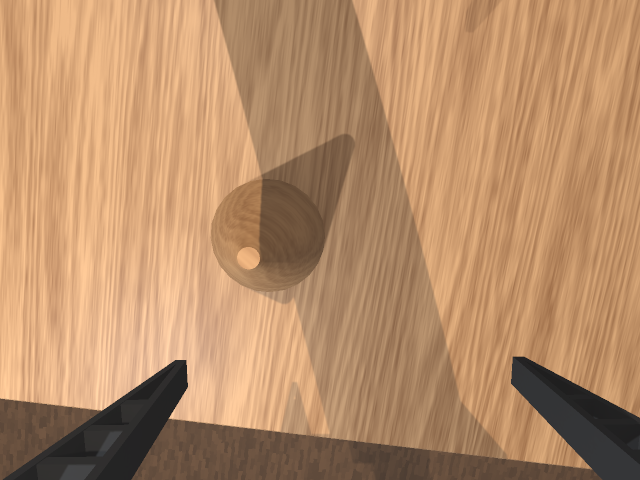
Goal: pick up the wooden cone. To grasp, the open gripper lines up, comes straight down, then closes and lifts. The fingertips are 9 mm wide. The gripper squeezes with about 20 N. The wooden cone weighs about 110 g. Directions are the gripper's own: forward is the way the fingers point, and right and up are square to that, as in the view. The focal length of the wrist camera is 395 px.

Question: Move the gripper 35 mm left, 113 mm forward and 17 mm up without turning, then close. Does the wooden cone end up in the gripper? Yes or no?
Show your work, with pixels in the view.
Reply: Open fingertips: [187, 253] and [358, 252]
Their height above the table: 62 mm
Way in: clear.
The fingers overlap it by 23 mm from their tips.
Width at the pads: 31 mm
Once gripped, the pads press on it about 25° from head-on.
Weight: about 110 g
Center of mass: [263, 241], 1 mm horizontally from the middle of where it's gripped
The pads can hold that.
Answer: Yes

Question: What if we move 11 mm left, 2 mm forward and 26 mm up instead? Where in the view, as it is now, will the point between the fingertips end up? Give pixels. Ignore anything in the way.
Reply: [312, 288]

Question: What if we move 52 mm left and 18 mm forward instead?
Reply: [195, 349]

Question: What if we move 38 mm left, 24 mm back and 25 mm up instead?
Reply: [199, 322]
